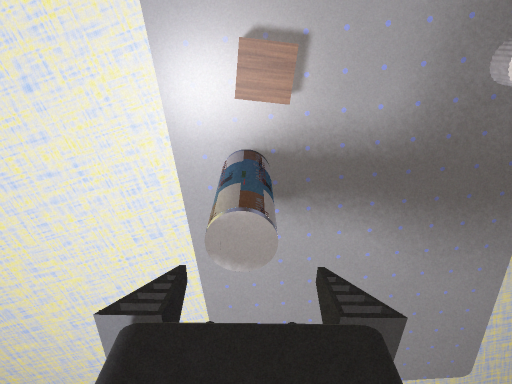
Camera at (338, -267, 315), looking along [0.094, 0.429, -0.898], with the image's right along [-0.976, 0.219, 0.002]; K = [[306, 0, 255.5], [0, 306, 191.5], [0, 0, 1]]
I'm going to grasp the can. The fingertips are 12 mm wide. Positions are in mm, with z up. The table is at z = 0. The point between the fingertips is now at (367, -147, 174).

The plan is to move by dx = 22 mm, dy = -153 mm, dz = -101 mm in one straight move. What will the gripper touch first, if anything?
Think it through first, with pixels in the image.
Path of the gripper's tip: (251, 273) to (171, 8)
Height above the table: 174 mm to 73 mm
Nothing is in the way.
Answer: Nothing
